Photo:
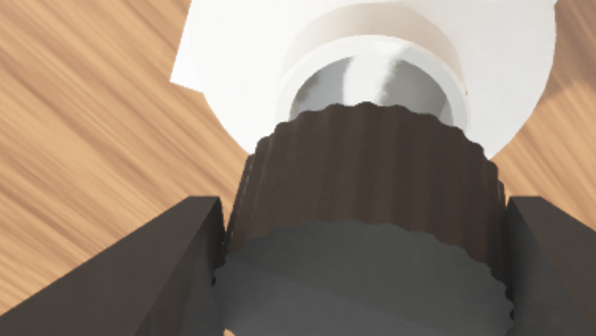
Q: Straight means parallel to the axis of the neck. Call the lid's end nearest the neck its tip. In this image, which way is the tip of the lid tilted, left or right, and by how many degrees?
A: Right, 4 degrees
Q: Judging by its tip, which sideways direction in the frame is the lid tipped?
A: Right
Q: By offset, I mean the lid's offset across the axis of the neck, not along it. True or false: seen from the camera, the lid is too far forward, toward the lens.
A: False
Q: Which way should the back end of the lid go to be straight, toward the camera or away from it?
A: Toward the camera, by 9°.
